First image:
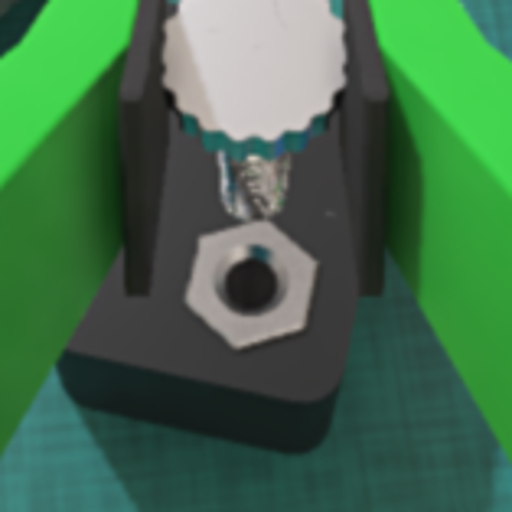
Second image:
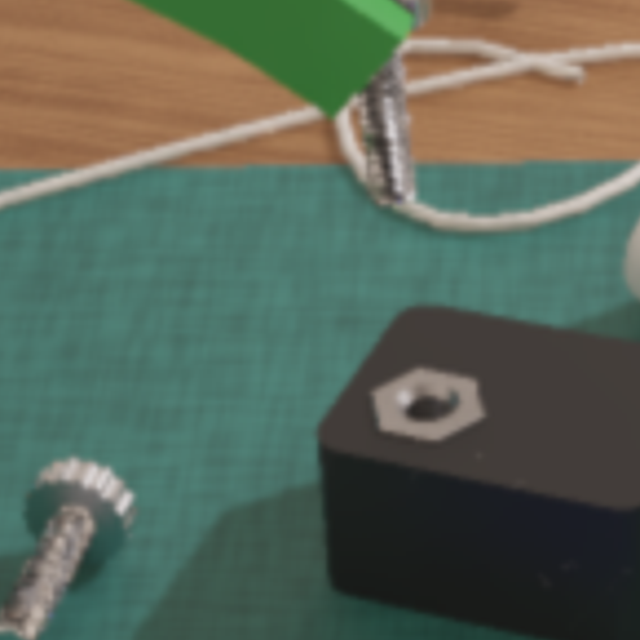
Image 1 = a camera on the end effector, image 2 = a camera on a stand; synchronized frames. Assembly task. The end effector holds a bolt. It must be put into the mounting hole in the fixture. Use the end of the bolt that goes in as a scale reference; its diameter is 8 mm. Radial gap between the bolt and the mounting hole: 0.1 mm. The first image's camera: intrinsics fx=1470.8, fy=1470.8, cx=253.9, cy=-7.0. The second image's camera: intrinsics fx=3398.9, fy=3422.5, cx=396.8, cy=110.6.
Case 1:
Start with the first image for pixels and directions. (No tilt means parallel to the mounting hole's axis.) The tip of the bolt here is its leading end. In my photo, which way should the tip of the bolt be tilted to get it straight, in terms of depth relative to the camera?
Toward the camera

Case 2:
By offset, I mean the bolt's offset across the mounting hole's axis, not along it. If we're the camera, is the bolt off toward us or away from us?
toward us
